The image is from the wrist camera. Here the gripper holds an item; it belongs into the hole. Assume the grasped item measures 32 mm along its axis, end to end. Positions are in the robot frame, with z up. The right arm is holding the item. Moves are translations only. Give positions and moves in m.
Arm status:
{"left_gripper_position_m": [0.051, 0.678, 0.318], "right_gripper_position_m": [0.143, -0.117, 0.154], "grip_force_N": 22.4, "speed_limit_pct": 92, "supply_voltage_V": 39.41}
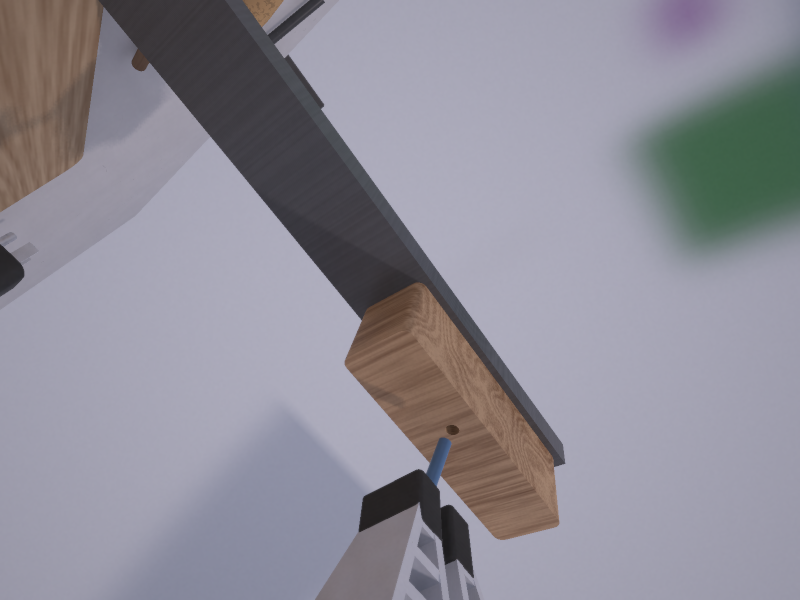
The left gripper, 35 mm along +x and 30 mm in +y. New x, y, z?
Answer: [0.086, 0.708, 0.318]
